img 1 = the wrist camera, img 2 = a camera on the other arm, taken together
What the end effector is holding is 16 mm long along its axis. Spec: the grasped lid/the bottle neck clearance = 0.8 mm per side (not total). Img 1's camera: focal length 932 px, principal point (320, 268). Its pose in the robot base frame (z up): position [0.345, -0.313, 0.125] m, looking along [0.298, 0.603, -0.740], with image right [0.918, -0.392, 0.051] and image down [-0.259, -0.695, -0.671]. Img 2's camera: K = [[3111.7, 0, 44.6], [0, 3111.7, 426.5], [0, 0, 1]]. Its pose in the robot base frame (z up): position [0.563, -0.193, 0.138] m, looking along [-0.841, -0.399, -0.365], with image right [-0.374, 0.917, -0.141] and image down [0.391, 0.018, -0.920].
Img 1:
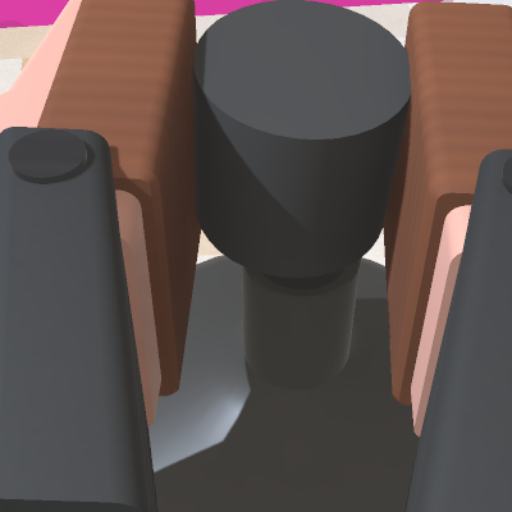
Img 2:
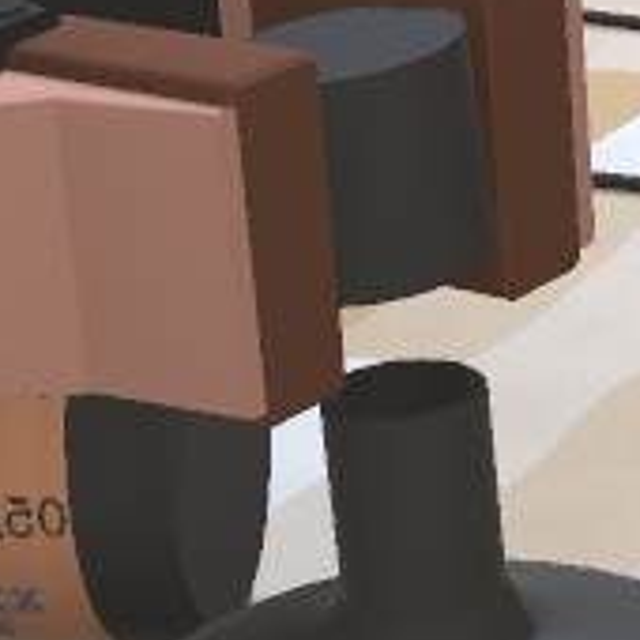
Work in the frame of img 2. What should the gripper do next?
Tilt the grasped lid's rear end 3 deg right, pivoting on its bottom. Move the grasped lid 1 mm right and 3 mm toward the camera. Then guide it straight on.
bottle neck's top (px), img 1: (301, 252)
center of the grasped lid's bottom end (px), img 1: (290, 206)
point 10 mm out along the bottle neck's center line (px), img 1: (305, 177)
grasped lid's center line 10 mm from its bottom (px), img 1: (299, 121)
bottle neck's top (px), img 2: (402, 388)
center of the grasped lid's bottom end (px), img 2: (375, 262)
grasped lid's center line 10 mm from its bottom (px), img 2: (352, 125)
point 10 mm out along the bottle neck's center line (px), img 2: (388, 253)
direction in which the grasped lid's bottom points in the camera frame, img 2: [0.20, 0.91, 0.37]
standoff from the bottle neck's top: 9 mm
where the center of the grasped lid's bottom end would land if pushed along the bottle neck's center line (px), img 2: (387, 377)
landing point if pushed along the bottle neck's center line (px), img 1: (288, 270)

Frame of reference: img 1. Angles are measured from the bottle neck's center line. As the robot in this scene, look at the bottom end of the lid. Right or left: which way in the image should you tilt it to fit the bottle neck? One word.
right
